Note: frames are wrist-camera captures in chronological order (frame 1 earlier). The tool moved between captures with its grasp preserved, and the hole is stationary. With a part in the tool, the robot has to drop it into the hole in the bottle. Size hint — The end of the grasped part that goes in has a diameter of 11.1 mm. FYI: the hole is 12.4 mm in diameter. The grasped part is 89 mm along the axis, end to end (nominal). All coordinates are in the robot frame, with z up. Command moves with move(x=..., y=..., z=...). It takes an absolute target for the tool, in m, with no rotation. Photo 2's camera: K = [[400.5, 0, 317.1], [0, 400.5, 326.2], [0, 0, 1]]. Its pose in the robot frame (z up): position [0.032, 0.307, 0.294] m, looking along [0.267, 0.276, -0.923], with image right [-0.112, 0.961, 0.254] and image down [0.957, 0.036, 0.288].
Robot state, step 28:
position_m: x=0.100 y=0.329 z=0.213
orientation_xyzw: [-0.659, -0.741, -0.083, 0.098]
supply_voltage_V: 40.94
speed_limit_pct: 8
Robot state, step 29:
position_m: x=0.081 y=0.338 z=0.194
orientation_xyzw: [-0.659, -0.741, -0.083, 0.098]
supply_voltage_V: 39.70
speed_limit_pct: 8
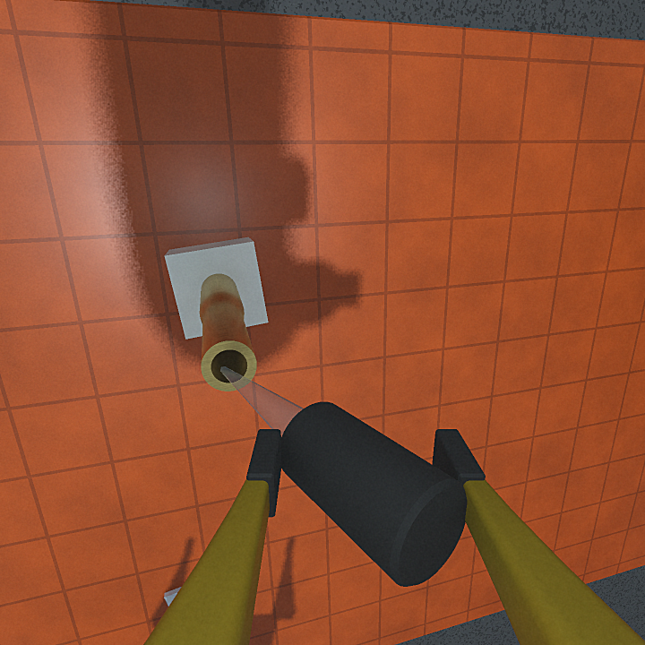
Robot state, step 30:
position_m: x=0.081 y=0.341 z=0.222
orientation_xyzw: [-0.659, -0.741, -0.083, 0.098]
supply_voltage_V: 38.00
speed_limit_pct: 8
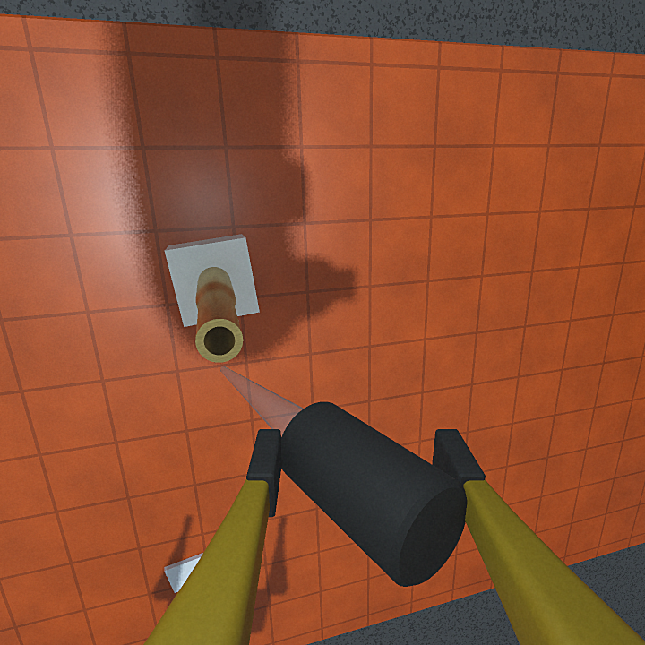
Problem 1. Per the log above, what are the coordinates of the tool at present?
x=0.081 y=0.341 z=0.222
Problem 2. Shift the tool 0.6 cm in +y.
move(x=0.081, y=0.347, z=0.222)
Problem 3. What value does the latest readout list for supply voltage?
38.00 V
